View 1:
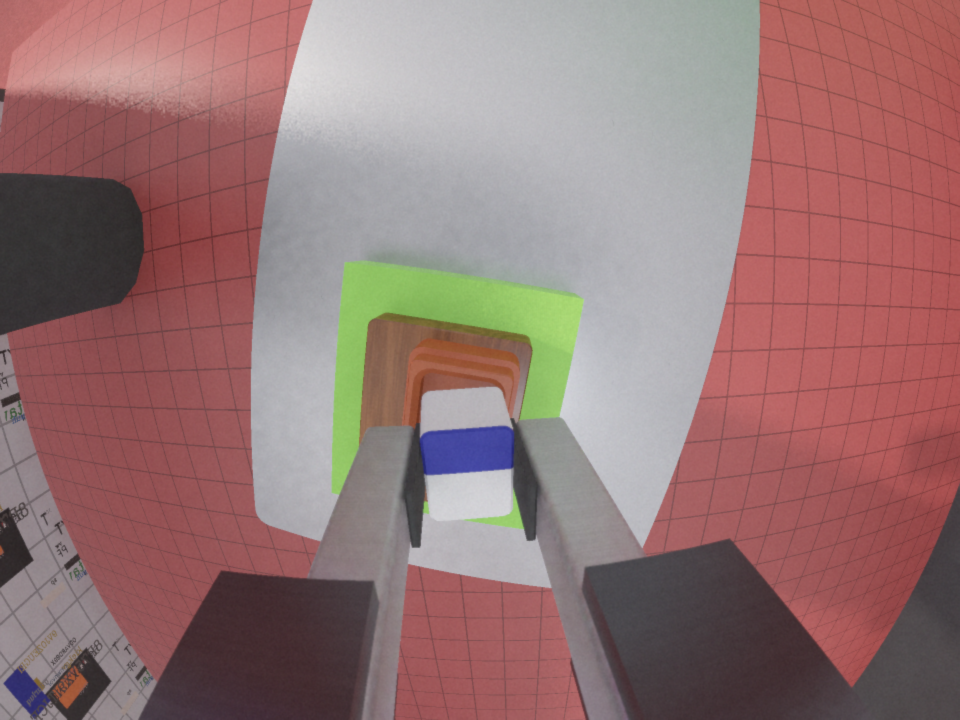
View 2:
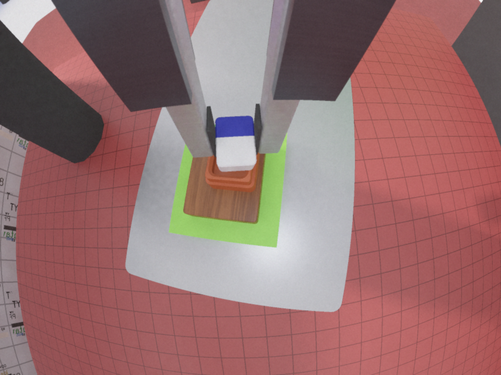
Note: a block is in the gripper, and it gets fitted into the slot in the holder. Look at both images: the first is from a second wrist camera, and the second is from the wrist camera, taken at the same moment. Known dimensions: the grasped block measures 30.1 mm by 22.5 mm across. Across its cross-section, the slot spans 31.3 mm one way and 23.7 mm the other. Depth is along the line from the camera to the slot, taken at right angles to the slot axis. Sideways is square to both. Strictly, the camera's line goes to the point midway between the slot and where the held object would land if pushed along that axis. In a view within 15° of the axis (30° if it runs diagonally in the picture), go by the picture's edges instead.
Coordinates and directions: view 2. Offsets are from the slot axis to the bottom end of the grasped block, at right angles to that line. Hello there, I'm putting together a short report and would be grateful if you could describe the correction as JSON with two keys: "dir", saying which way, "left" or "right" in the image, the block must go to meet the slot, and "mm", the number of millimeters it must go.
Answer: {"dir": "left", "mm": 4}

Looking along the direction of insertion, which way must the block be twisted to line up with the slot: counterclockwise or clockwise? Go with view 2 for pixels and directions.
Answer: clockwise

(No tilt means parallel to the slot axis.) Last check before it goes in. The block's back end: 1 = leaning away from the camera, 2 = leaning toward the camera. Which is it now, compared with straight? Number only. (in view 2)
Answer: 2

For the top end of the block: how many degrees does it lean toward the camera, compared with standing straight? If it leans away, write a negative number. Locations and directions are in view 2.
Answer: +13°

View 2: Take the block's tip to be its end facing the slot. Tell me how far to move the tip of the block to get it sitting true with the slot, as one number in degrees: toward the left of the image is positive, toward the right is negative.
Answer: -5°
